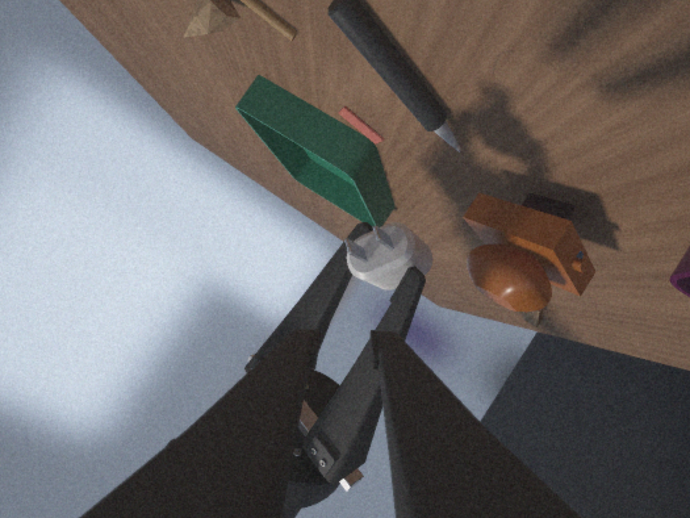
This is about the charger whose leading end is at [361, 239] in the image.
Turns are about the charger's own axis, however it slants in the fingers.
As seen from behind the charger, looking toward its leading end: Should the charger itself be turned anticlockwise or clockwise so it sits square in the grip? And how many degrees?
26.1° clockwise
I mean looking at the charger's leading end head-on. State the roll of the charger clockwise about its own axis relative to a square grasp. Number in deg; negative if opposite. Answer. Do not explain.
26.1
